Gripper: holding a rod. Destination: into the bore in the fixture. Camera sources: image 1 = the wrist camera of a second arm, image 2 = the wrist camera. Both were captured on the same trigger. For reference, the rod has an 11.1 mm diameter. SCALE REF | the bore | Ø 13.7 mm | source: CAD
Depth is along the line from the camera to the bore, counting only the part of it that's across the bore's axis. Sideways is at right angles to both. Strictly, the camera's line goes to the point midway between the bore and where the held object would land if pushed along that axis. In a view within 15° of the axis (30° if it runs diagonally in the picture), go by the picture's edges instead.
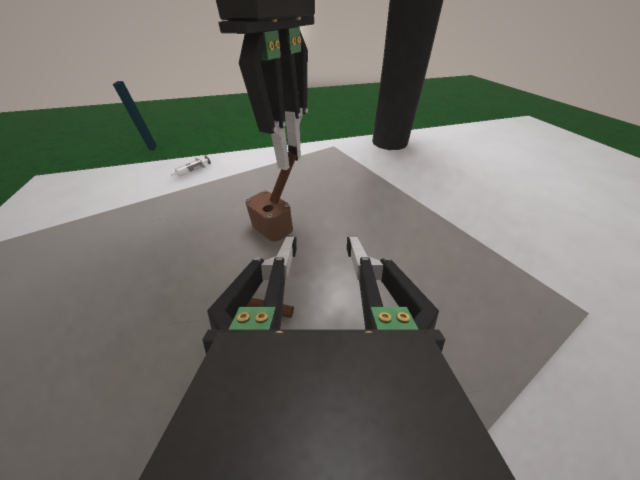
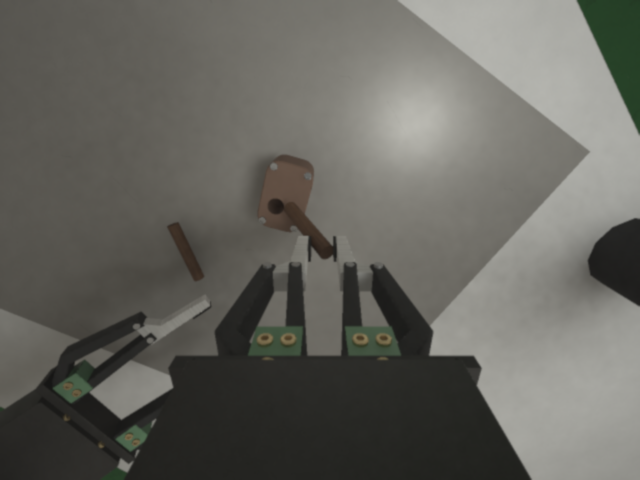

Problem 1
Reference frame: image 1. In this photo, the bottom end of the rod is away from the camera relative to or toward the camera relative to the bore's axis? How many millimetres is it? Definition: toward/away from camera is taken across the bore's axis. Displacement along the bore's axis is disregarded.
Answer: Away, 8.6 mm
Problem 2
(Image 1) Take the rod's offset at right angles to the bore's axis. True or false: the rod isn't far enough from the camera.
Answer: False
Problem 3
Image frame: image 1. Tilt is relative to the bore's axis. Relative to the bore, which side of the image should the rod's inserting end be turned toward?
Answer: Right
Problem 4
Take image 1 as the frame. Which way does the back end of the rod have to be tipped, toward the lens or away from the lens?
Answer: Toward the lens
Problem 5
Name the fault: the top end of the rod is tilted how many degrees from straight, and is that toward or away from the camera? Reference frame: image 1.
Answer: 12 degrees away from the camera
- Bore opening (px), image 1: x=268, y=208
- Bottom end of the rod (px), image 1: x=273, y=201
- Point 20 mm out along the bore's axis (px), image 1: x=265, y=194
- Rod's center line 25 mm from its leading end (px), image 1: x=280, y=182
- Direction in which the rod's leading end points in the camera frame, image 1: [-0.43, 0.81, 0.40]
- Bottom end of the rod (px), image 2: x=290, y=208
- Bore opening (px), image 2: x=275, y=206
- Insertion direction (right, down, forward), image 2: [0.00, -0.39, 0.92]
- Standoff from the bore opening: 3.1 mm
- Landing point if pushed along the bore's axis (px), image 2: x=290, y=206
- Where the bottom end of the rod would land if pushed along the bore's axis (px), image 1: x=274, y=203
